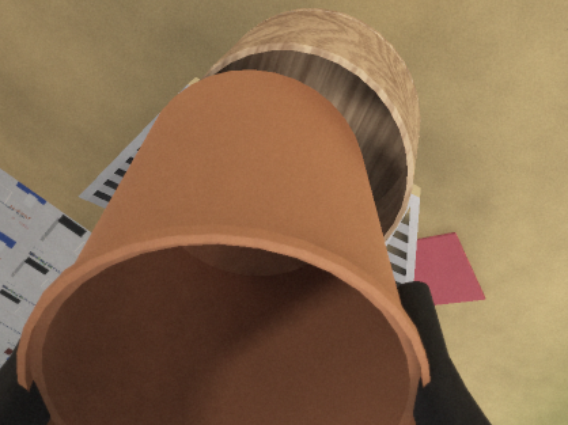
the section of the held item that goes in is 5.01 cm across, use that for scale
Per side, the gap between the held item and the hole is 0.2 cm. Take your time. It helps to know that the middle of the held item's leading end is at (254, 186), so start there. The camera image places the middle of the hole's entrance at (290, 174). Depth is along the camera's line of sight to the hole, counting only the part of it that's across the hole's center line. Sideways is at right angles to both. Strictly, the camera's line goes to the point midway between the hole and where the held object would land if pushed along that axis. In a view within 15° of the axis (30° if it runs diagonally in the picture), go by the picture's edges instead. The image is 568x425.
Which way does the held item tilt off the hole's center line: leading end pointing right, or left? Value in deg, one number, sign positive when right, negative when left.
-11

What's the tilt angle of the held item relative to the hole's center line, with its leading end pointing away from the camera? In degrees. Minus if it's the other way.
6

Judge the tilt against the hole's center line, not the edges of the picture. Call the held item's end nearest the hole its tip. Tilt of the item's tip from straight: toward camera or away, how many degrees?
Away, 6°

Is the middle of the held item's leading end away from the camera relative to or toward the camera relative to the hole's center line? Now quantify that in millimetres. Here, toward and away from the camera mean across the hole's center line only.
away, 3.1 mm

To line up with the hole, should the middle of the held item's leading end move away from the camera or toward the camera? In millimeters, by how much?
toward, 3.1 mm

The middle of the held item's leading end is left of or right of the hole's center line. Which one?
left

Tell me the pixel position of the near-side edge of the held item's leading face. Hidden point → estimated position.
(303, 83)

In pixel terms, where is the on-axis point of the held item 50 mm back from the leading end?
(237, 330)

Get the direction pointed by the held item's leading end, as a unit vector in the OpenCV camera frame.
[0.00, -0.67, 0.74]

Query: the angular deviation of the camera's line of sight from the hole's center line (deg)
29 deg

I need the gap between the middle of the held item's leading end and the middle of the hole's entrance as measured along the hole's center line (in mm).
7.3 mm

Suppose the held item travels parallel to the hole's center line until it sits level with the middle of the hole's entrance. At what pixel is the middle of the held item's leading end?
(262, 172)

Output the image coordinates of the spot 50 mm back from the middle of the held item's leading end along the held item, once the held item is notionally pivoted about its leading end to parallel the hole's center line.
(174, 327)
